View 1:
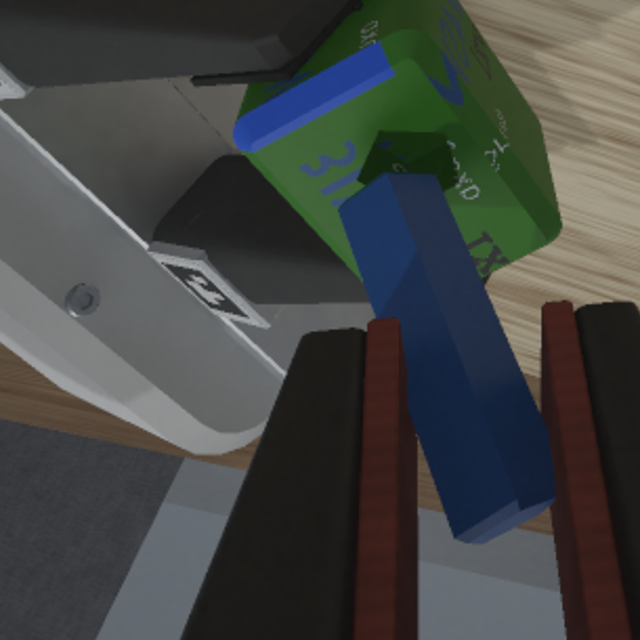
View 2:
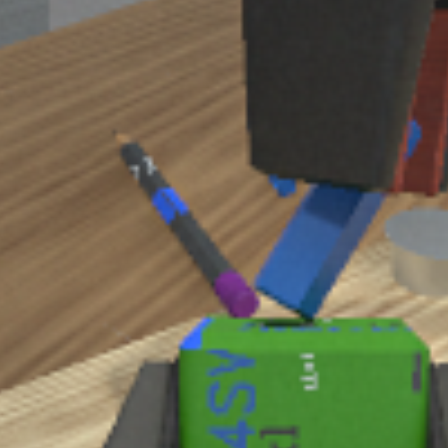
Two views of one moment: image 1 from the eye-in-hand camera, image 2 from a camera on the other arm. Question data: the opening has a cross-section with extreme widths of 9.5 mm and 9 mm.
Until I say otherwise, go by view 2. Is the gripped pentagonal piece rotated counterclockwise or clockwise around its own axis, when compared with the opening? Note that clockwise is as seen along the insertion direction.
clockwise
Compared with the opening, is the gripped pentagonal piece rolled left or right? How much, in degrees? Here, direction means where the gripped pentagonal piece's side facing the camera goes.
left, 28°
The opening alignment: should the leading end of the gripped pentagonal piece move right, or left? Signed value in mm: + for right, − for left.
1
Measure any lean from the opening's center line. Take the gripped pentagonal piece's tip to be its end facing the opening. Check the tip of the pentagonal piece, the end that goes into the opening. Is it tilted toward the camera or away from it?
Toward the camera
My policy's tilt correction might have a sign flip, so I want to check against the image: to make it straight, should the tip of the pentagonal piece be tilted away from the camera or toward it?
The tip should be tilted away from the camera.
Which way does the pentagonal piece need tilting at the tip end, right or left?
Right
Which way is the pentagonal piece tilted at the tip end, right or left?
Left
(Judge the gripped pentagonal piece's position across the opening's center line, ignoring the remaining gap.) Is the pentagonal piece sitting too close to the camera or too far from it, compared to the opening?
Too close
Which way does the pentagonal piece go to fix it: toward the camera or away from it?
Away from the camera, 2 mm.
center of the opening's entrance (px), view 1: (409, 168)
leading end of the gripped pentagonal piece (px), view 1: (385, 193)
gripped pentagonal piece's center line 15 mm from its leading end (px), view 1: (447, 351)
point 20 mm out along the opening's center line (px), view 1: (406, 341)
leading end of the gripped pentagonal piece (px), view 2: (278, 304)
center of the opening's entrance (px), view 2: (282, 323)
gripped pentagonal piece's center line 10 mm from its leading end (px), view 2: (320, 234)
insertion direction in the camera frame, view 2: [-0.01, 0.99, -0.16]
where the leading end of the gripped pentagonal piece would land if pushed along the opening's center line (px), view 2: (278, 325)
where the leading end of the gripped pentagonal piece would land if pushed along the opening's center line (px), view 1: (386, 175)
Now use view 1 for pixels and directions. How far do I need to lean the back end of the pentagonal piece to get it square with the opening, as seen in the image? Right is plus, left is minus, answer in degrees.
-21°
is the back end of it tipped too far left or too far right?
right
